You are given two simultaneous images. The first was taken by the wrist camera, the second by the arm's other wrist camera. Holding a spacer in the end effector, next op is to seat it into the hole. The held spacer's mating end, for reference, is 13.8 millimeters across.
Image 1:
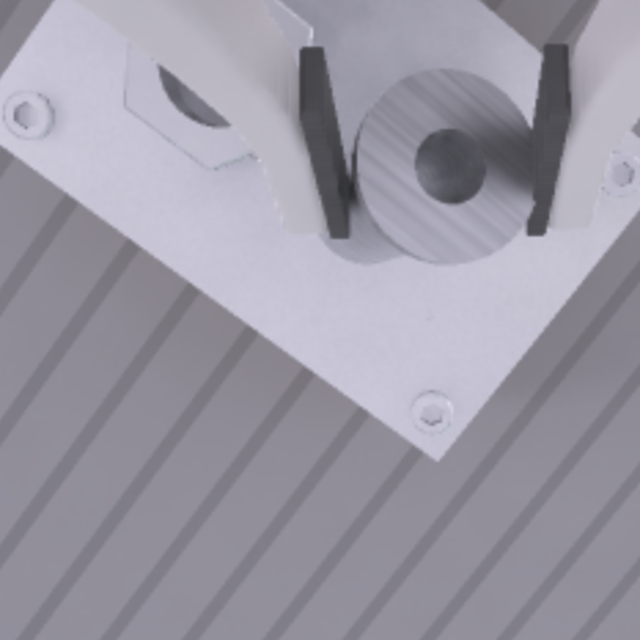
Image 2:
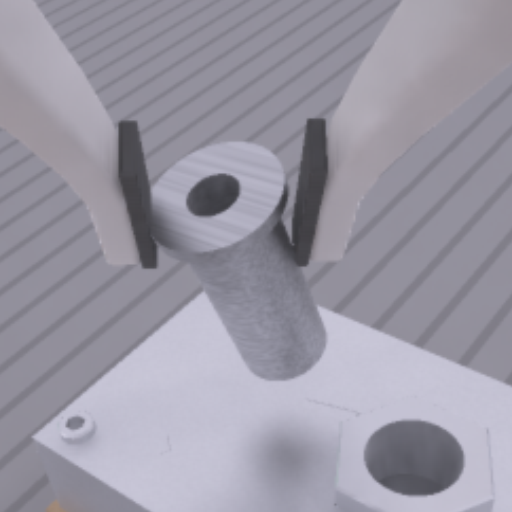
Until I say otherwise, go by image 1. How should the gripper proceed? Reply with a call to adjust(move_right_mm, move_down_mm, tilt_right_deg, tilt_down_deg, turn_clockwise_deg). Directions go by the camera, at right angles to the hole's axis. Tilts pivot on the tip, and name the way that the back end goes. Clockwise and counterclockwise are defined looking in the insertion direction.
adjust(-18.3, -17.4, -13, 11, 0)
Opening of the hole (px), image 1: (217, 67)
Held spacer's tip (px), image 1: (365, 209)
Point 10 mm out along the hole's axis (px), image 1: (208, 63)
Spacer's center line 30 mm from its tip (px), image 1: (439, 172)
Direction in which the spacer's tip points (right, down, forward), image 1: [-0.33, -0.05, 0.94]
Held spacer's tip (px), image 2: (284, 344)
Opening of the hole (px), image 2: (413, 456)
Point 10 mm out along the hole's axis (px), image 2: (418, 411)
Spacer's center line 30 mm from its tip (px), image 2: (222, 215)
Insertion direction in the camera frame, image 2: [0.08, 0.69, 0.72]
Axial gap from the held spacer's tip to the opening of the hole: 9 mm
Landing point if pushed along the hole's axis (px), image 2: (286, 382)
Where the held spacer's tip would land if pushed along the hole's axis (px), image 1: (364, 204)
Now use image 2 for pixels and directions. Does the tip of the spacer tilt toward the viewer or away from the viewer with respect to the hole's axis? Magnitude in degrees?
Away, 12.5°
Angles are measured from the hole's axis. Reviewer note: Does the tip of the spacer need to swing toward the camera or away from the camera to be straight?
The tip needs to swing 12.5° toward the camera.
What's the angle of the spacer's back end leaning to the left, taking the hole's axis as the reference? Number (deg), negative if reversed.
12.1
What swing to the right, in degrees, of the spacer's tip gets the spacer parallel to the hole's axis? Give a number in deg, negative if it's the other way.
-12.1
